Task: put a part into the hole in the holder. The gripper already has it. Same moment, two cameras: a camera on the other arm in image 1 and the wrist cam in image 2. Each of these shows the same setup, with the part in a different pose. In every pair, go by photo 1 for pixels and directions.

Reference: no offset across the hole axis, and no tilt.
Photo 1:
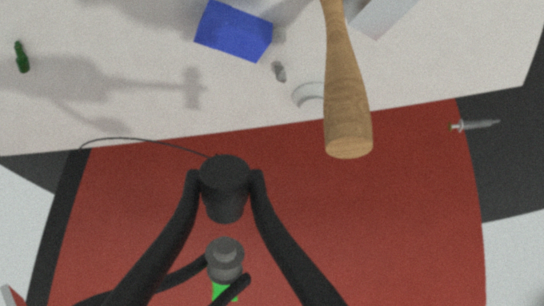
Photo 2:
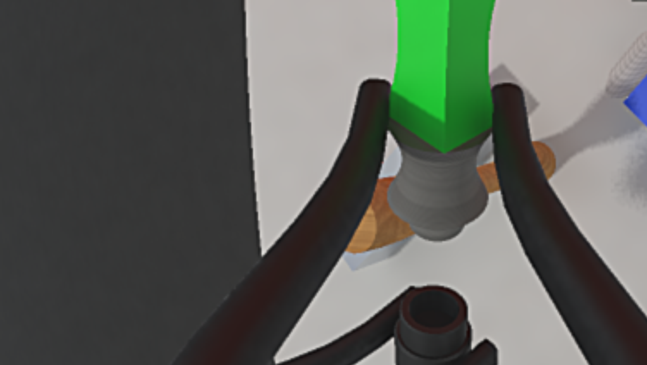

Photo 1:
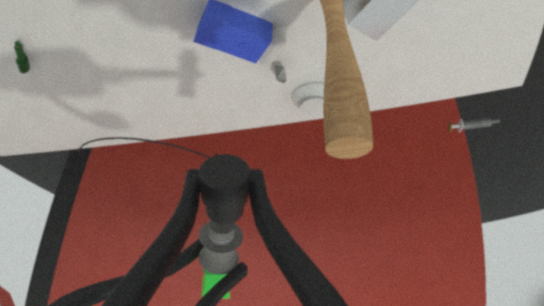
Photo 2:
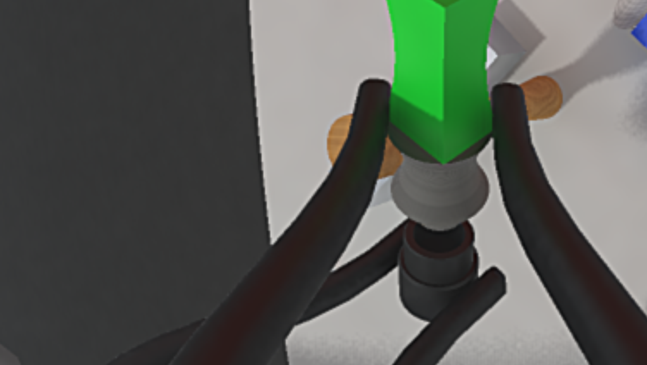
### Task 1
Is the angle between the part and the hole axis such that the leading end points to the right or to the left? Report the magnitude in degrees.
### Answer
Right, 4°

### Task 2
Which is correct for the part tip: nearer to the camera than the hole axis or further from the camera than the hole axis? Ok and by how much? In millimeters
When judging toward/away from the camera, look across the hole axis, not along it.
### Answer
Nearer, 1 mm
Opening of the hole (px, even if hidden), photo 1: (224, 209)

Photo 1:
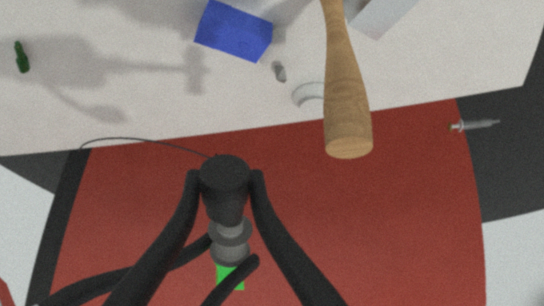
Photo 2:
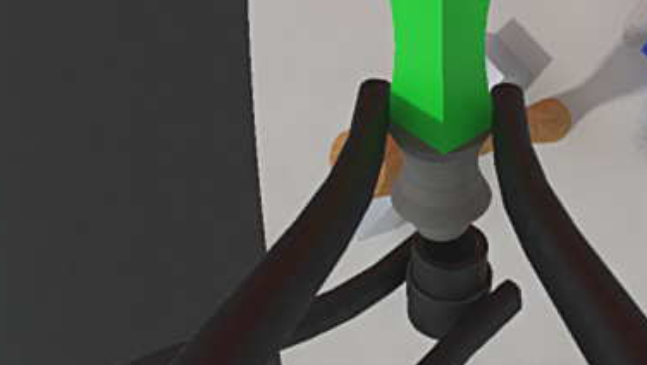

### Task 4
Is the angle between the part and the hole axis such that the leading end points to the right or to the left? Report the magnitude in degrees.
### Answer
Left, 1°

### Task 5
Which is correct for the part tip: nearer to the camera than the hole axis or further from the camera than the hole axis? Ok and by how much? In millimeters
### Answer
Nearer, 1 mm
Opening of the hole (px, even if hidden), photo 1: (224, 209)

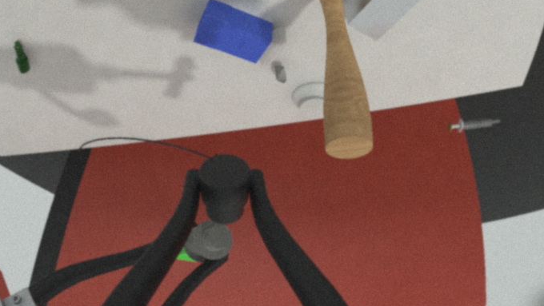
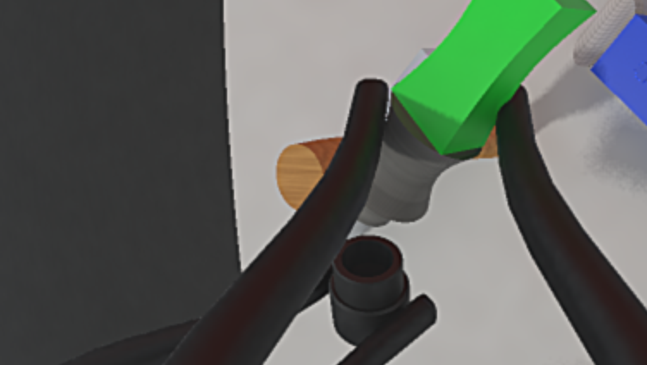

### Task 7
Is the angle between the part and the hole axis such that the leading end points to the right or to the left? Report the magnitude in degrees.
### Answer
Right, 21°

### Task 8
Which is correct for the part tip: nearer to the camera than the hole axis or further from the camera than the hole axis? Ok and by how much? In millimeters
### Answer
Nearer, 1 mm
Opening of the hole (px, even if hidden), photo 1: (224, 209)

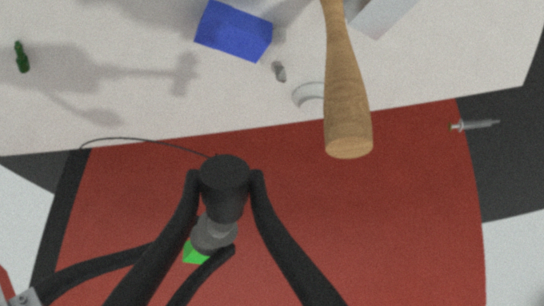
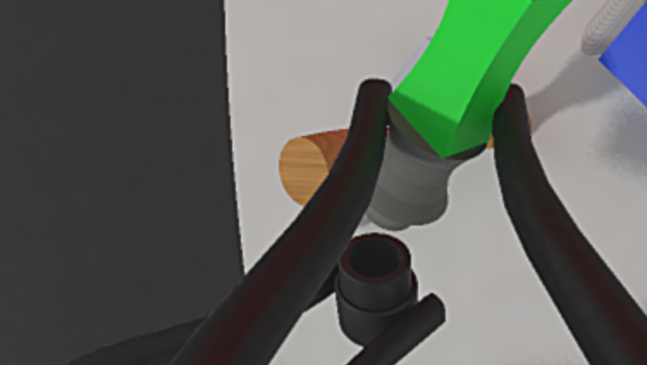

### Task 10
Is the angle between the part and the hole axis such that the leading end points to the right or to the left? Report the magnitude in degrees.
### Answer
Right, 16°

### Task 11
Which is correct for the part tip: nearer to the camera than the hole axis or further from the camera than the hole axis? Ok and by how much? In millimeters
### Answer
Further, 3 mm
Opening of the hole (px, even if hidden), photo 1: (224, 209)

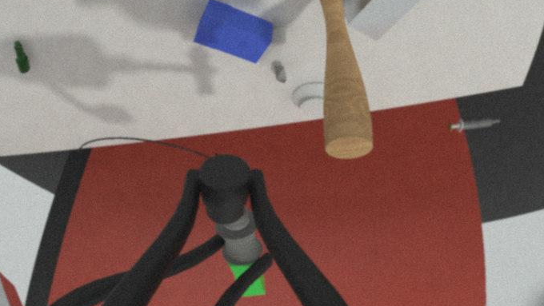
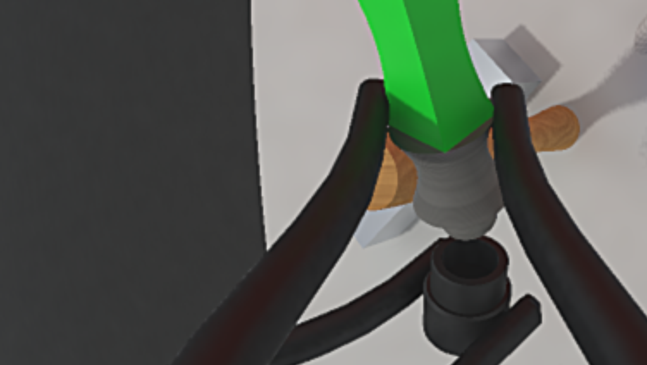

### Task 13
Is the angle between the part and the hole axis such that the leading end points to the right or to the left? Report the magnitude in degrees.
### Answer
Left, 10°

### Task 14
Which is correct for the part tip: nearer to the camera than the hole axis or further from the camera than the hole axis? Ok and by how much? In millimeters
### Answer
Further, 4 mm
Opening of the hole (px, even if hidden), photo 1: (224, 209)
